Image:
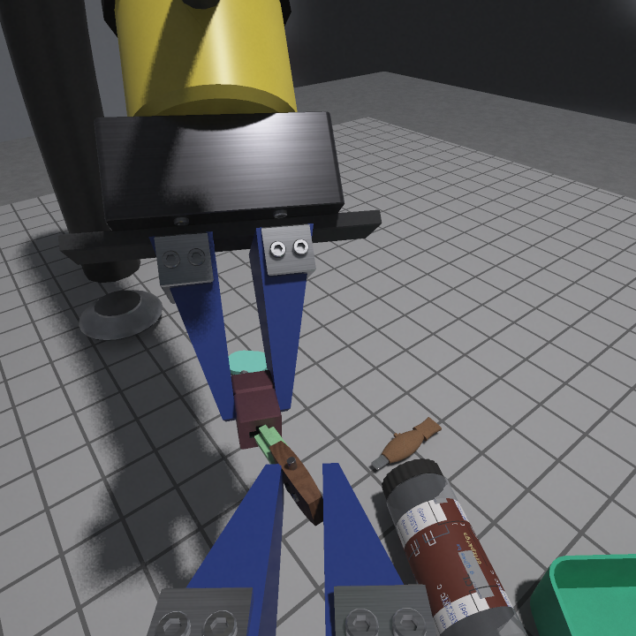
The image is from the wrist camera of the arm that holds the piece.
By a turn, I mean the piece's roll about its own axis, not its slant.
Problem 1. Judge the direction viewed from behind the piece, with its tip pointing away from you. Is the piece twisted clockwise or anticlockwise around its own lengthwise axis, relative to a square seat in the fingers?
anticlockwise
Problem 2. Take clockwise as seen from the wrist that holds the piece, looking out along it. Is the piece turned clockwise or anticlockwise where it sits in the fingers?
anticlockwise
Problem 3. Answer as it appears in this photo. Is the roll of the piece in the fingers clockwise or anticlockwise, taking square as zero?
anticlockwise
